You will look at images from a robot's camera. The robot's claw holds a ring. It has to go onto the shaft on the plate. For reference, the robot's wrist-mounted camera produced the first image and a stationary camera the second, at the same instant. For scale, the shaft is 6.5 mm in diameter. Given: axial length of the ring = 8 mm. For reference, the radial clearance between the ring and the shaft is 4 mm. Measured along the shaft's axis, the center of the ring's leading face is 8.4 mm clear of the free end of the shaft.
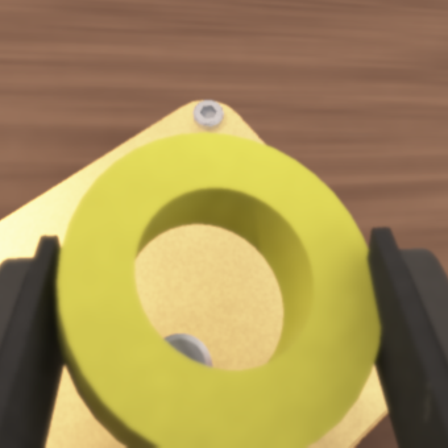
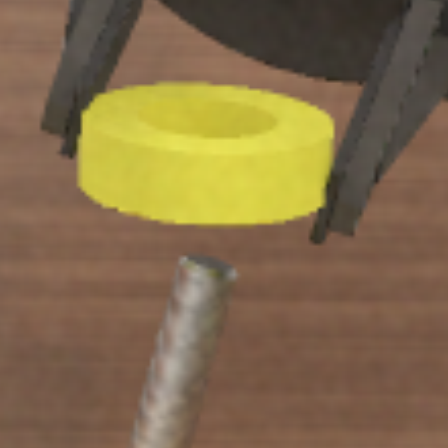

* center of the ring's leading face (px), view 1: (205, 300)
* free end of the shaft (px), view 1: (179, 367)
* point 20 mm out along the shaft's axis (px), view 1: (176, 324)
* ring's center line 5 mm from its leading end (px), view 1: (218, 281)
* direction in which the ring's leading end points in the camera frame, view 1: [-0.21, 0.60, 0.77]
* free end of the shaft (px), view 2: (210, 262)
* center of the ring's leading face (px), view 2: (203, 189)
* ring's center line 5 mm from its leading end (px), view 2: (206, 142)
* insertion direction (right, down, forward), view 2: [-0.26, 0.92, 0.30]
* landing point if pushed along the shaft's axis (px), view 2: (182, 265)
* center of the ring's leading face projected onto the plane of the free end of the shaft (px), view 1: (203, 320)

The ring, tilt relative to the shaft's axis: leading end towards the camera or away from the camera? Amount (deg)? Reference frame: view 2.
4 degrees away

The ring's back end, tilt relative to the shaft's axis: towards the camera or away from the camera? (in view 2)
towards

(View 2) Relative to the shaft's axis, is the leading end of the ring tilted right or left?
right

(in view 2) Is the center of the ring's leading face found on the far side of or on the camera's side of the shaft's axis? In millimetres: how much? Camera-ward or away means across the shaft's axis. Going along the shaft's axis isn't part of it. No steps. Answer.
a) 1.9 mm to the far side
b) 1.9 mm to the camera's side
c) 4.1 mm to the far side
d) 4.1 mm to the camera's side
d

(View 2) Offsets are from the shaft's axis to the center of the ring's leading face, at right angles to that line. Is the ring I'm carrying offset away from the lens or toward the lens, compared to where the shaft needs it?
It's offset toward the lens.

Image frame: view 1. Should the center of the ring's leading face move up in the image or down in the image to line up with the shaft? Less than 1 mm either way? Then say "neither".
down

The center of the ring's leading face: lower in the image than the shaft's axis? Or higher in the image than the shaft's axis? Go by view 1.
higher
